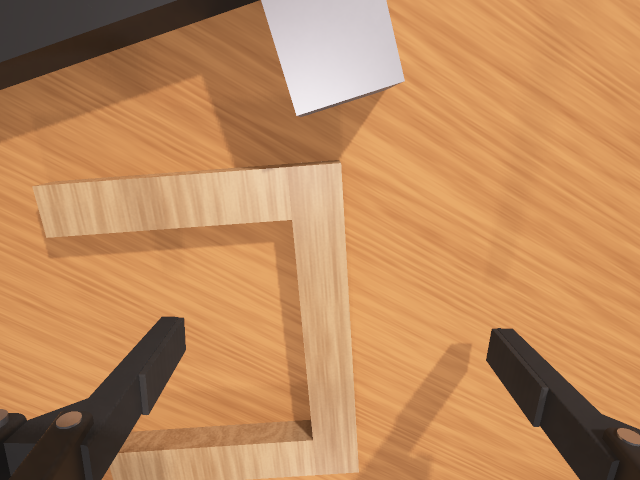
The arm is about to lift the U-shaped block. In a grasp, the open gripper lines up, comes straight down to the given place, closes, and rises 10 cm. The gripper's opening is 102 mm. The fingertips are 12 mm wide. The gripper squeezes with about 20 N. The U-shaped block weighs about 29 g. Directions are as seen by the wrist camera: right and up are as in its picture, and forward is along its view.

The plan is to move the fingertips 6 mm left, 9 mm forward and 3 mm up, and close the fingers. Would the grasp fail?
No.

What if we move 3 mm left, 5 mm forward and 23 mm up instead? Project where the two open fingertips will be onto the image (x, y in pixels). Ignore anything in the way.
(181, 263) and (472, 274)
